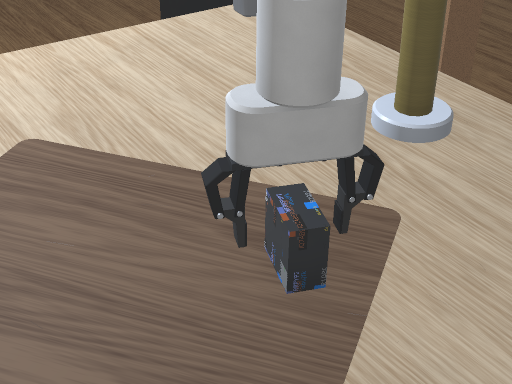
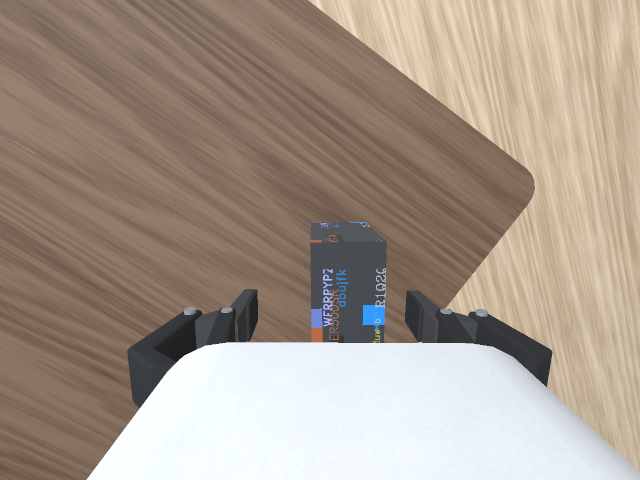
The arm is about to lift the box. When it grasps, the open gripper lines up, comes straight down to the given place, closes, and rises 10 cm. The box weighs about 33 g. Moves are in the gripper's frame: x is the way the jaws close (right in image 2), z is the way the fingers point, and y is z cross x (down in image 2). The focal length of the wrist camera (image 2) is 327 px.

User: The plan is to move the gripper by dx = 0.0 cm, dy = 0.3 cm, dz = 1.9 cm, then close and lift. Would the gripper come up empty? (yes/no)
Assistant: no
